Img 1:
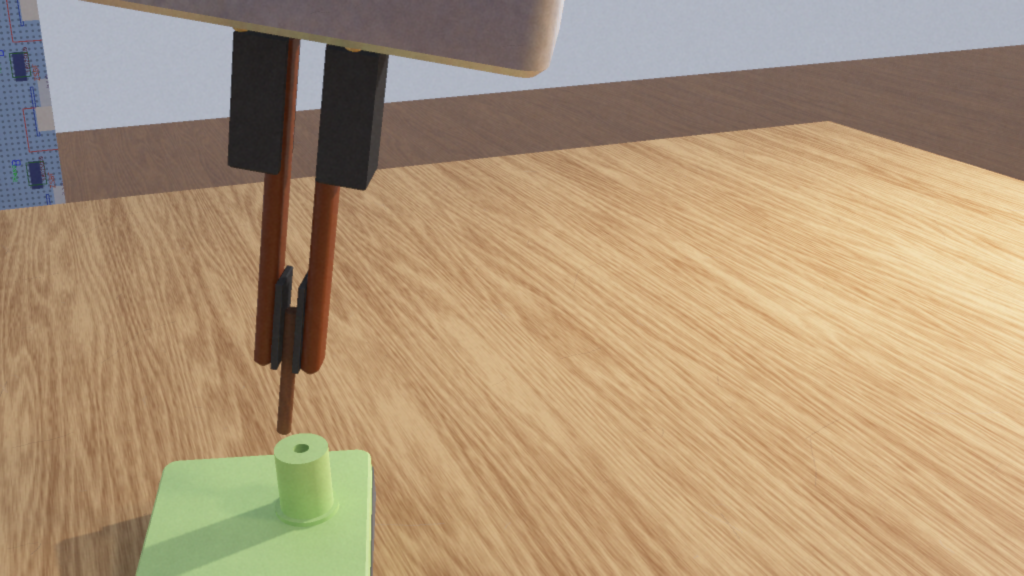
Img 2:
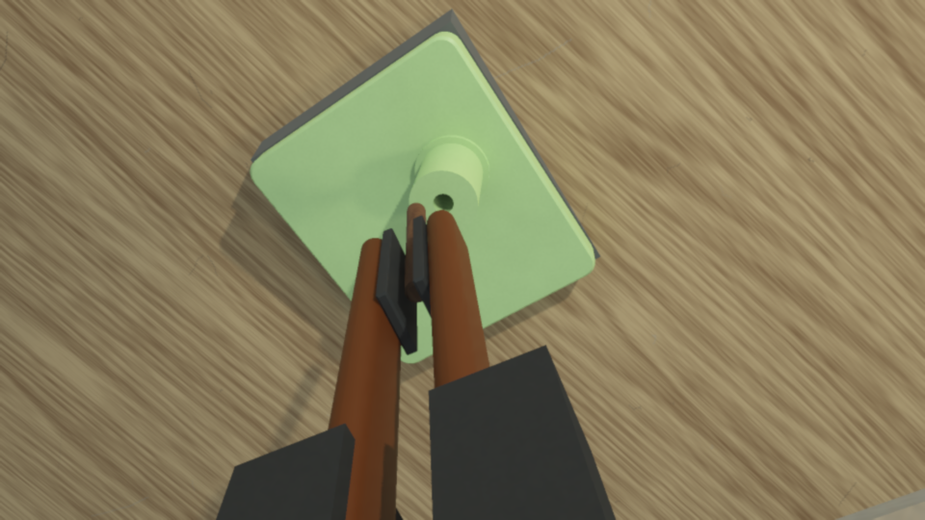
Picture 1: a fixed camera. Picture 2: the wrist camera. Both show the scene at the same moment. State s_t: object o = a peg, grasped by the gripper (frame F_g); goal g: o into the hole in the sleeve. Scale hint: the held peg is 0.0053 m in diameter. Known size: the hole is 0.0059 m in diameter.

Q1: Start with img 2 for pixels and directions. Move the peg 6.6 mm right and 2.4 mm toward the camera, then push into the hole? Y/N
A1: No. Tilt the peg's back end 7 degrees left and 6 degrees away from the camera, pivoting on its tip. Then make that move, and guide it straight in.
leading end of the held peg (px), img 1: (283, 431)
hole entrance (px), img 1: (301, 448)
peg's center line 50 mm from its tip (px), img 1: (292, 314)
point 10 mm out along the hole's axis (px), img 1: (298, 425)
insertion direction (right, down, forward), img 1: [0.01, 0.89, 0.46]
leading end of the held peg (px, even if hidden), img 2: (416, 210)
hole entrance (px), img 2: (443, 203)
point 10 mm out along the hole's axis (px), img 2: (439, 217)
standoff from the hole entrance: 5.2 mm
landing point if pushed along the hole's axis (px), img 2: (418, 203)
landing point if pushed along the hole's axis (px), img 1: (285, 443)
